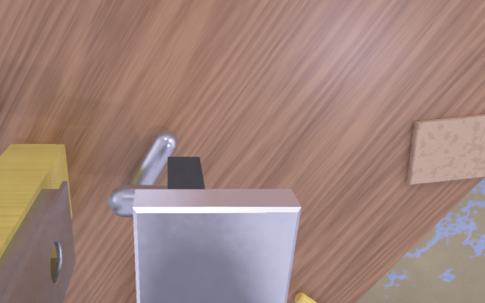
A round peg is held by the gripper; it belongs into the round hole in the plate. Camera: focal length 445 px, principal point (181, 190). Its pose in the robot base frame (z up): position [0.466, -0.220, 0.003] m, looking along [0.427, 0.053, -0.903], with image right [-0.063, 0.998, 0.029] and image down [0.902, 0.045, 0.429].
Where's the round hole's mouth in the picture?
(56, 262)
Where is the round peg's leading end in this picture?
(108, 201)
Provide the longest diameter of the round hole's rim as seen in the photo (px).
43
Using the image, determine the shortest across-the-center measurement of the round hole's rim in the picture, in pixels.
10
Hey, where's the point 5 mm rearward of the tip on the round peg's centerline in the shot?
(121, 201)
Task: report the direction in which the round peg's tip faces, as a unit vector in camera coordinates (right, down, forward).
[-1.00, 0.00, -0.03]
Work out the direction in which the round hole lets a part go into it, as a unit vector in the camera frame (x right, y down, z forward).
[-1.00, 0.00, -0.03]
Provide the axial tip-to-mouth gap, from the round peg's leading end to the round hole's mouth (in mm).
19
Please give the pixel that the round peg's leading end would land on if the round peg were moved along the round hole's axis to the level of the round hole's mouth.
(60, 201)
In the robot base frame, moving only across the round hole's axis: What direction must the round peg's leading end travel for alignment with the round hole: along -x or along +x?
+x
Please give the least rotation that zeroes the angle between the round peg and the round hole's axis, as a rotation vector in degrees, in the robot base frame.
[0, 0, 0]
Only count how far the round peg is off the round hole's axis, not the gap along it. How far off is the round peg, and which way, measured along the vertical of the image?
24 mm toward the top
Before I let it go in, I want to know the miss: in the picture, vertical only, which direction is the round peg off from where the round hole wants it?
Up
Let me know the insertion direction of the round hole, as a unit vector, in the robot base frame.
[0.05, -1.00, 0.00]
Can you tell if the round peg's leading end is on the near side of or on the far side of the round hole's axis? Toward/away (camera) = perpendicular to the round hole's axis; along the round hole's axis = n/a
Far side
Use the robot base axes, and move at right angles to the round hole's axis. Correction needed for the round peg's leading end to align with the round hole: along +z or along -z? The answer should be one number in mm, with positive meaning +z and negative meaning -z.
15
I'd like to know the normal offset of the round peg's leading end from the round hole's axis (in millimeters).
24
